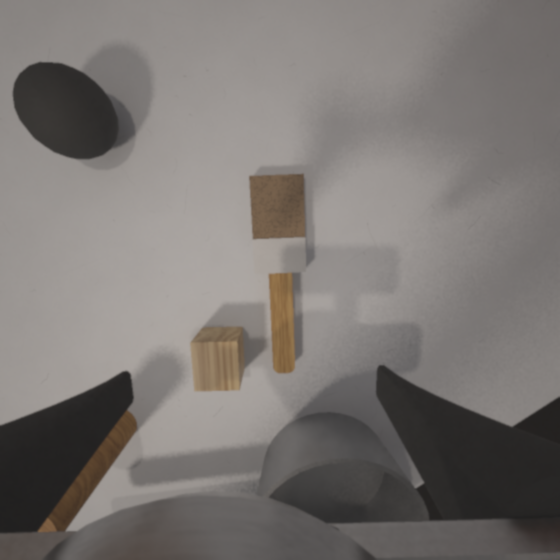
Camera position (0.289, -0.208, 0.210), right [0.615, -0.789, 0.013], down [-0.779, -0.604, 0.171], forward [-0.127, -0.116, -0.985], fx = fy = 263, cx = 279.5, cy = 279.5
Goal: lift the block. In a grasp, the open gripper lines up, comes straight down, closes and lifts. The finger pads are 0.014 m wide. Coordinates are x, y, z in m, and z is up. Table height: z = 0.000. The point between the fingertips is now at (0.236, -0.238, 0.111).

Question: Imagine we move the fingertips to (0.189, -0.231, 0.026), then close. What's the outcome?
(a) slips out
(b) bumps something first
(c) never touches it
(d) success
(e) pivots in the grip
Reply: d

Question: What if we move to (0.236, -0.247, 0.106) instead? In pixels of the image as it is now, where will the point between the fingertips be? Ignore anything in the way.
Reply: (271, 387)

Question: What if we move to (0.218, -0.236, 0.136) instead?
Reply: (211, 462)
